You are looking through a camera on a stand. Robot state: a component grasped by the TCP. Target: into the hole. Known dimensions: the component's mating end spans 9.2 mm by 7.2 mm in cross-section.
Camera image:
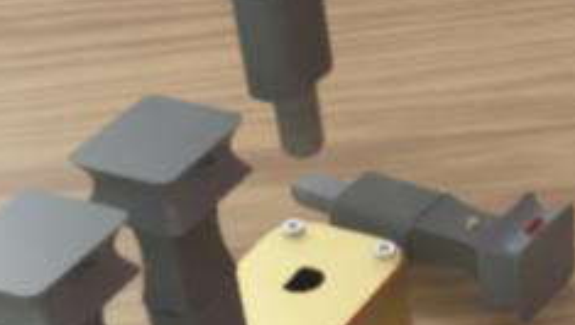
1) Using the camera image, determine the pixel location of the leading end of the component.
(303, 148)
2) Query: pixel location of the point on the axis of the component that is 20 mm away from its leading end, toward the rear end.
(288, 61)
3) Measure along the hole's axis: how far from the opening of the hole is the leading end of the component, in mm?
28.9 mm
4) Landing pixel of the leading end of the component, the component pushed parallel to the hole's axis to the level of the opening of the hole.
(321, 263)
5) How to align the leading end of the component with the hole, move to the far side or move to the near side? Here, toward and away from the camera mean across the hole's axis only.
Near side
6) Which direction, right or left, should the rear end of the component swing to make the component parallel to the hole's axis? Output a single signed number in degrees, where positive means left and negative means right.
-0.4
